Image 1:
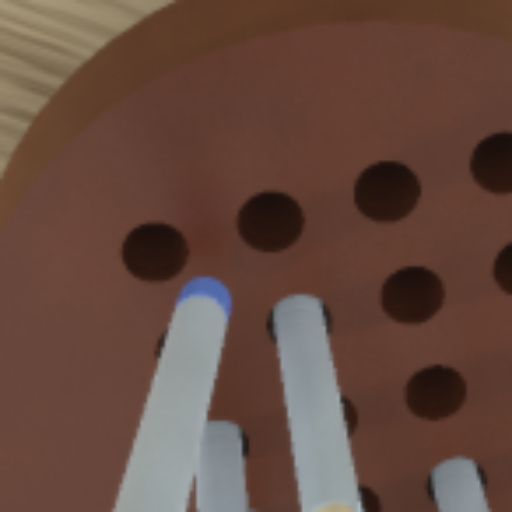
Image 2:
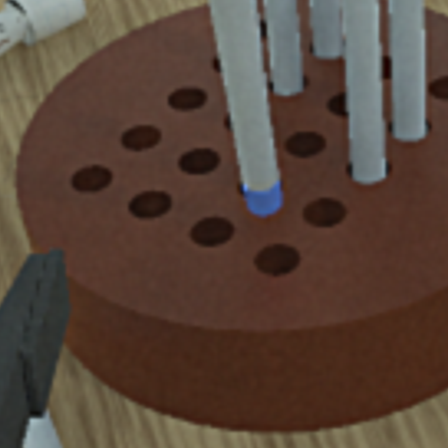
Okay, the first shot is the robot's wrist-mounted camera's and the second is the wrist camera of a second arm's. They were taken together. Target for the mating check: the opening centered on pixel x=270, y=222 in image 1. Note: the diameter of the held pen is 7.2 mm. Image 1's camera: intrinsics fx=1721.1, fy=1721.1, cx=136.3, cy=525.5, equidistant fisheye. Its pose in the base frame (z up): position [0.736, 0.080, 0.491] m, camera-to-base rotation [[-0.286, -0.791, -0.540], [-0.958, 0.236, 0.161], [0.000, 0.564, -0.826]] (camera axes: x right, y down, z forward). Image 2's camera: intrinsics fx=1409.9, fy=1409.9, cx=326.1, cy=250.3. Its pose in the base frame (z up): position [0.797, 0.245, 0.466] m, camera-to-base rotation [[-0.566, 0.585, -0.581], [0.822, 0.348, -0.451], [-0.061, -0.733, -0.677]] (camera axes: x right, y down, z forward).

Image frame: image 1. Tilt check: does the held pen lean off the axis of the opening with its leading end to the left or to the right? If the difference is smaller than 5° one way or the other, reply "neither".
right

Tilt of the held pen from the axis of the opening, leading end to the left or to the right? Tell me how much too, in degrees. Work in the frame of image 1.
6.2° right

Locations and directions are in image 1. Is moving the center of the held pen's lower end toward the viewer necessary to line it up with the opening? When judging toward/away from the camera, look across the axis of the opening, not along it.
yes

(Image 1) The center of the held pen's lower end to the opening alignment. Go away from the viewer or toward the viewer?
toward

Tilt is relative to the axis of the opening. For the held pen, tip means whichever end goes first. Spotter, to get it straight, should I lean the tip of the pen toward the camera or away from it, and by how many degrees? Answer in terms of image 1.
Toward the camera, 7.7°

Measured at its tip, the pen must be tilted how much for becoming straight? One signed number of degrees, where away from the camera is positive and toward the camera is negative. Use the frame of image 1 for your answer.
-7.7°
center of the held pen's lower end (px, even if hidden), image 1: [205, 299]
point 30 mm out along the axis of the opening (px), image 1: [286, 319]
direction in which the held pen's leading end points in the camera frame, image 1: [0.12, -0.46, 0.88]
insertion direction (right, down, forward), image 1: [0.00, -0.56, 0.83]
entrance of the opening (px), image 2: [212, 231]
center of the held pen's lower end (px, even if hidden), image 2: [265, 204]
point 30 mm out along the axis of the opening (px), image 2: [194, 117]
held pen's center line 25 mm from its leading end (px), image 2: [250, 121]
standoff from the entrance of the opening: 9 mm
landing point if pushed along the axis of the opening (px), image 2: [268, 236]
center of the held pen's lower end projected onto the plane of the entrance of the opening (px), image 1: [203, 271]

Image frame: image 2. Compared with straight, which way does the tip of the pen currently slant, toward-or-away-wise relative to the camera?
Away from the camera

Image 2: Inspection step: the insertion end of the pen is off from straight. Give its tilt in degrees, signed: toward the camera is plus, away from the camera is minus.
-9.7°
